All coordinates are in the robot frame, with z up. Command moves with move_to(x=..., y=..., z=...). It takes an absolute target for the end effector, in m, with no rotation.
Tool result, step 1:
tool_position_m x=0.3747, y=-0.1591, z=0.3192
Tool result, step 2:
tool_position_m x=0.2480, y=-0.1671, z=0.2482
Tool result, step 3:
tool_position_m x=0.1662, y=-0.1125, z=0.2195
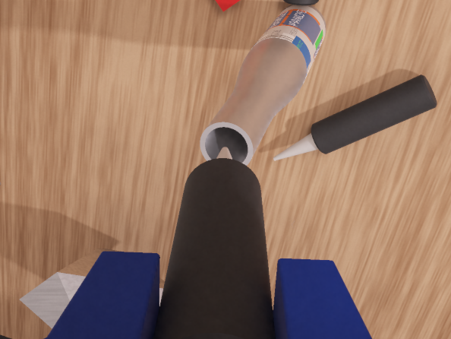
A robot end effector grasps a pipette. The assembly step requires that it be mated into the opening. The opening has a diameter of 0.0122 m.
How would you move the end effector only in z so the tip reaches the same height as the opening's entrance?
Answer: move_to(x=0.1662, y=-0.1125, z=0.2093)
